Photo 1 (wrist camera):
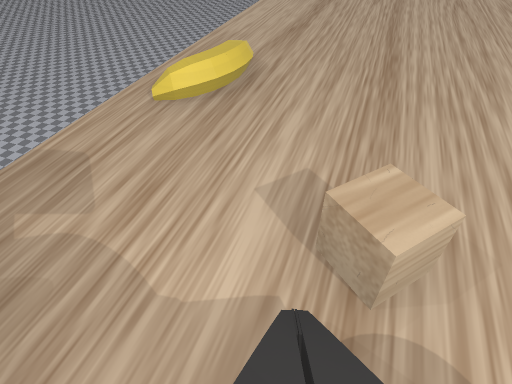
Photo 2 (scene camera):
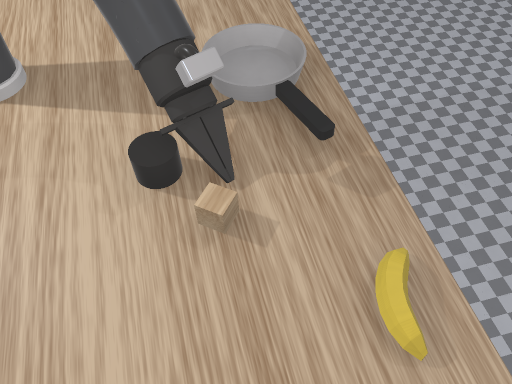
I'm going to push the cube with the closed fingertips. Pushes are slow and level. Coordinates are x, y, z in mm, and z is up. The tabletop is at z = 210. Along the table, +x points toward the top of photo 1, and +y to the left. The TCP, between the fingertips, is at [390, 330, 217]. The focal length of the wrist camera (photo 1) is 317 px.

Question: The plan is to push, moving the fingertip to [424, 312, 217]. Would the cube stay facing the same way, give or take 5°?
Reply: No.

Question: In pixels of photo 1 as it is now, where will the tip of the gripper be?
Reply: [329, 241]

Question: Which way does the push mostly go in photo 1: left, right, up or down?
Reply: up

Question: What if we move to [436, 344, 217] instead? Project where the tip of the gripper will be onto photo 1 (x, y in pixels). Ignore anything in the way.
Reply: [252, 219]
